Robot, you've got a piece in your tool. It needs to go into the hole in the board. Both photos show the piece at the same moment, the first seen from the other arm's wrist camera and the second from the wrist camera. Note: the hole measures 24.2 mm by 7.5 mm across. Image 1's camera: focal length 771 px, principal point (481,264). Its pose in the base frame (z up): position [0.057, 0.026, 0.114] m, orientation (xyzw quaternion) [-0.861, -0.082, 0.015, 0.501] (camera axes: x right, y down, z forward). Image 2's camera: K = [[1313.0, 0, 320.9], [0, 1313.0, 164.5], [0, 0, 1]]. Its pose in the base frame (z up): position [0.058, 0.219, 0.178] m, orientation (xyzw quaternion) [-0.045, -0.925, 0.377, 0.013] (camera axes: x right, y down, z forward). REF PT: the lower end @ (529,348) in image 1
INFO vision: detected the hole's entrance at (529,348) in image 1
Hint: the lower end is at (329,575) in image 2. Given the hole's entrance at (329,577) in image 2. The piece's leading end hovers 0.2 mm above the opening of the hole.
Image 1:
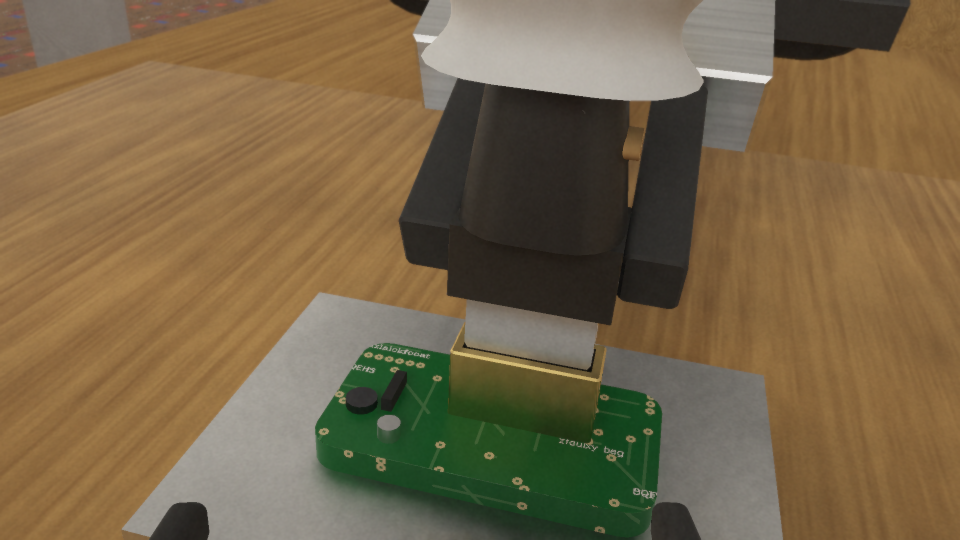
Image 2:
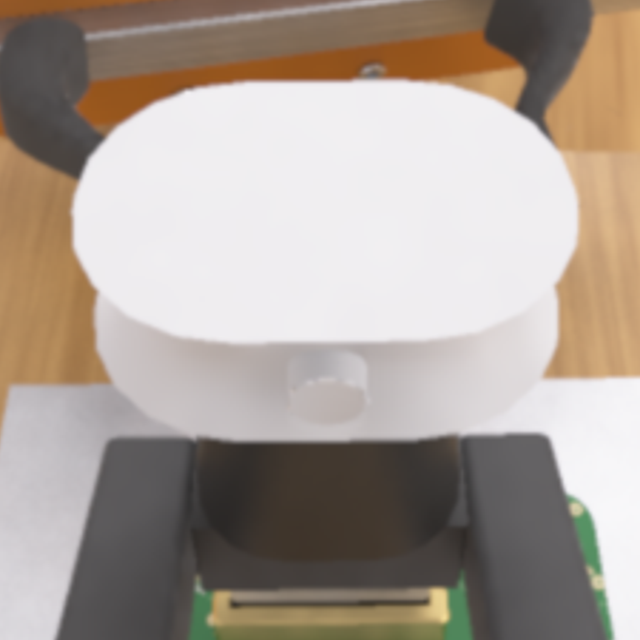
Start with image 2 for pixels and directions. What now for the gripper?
It's lined up and straight, so guide it straight in.
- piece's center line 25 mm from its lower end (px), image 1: (542,229)
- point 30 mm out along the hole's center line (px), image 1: (545,203)
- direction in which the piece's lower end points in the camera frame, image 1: [-0.06, 0.87, 0.50]
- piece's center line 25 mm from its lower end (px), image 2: (328,466)
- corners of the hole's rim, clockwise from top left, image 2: (231,550), (427,548), (431,605), (229,608)
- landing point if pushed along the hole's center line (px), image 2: (329,576)
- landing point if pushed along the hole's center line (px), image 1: (529,348)
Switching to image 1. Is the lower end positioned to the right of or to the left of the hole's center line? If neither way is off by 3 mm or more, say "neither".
neither
